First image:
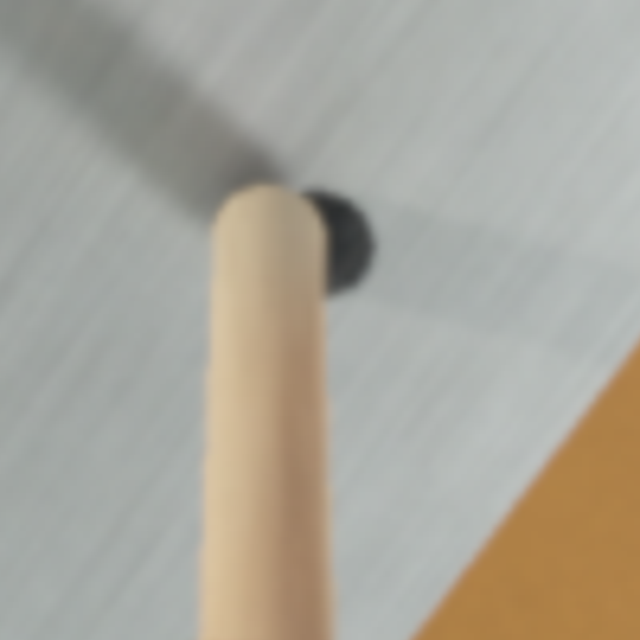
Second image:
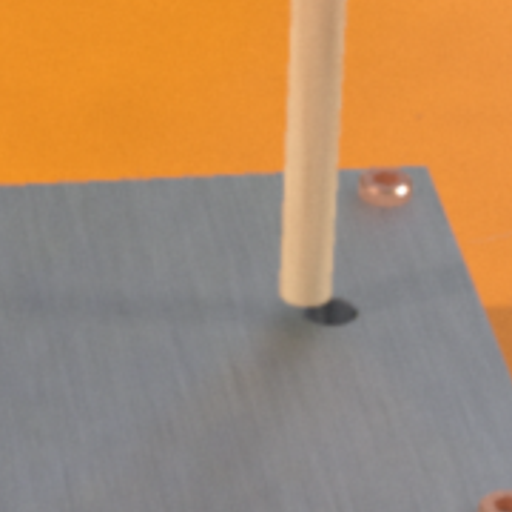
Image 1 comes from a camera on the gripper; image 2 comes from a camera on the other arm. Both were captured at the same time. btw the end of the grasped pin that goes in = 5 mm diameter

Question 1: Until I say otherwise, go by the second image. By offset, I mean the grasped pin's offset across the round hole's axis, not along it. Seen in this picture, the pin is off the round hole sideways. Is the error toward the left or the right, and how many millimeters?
Toward the left, 2.5 mm

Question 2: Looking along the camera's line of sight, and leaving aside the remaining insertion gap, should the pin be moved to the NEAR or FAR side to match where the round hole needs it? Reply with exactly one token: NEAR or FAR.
FAR

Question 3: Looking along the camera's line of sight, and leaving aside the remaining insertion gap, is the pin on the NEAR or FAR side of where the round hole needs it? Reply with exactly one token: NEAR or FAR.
NEAR

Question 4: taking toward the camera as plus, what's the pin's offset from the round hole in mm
+0.7 mm
